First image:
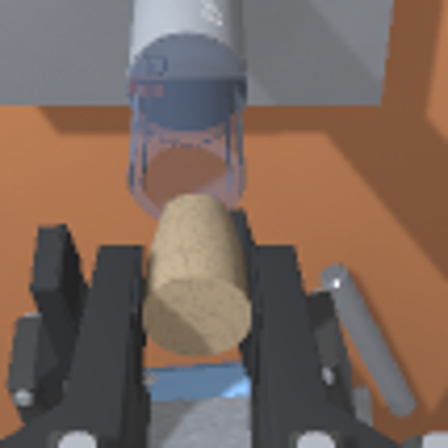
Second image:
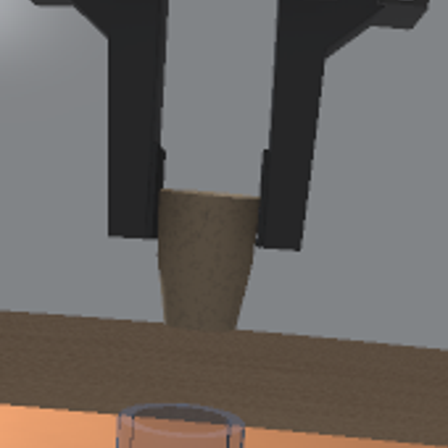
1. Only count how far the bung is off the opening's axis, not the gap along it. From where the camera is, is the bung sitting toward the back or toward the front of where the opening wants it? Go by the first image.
front
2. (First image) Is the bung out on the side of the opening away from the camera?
No
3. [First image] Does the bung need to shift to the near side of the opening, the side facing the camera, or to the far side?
far
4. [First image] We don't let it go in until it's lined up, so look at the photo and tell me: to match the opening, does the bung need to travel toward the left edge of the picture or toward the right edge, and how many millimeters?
Toward the left edge, 1.7 mm
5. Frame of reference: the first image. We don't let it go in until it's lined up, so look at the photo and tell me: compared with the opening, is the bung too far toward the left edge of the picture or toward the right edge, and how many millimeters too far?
Toward the right edge, 1.7 mm
